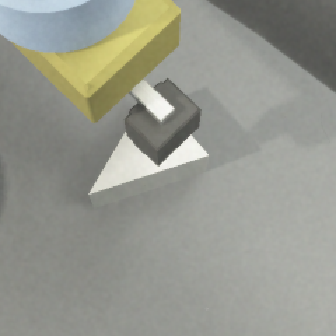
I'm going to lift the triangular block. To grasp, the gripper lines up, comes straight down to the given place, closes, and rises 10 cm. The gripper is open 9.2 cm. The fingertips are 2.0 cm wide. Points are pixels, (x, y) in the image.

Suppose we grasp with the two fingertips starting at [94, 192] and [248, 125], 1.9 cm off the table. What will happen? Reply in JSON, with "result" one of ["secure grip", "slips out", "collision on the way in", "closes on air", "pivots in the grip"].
{"result": "collision on the way in"}
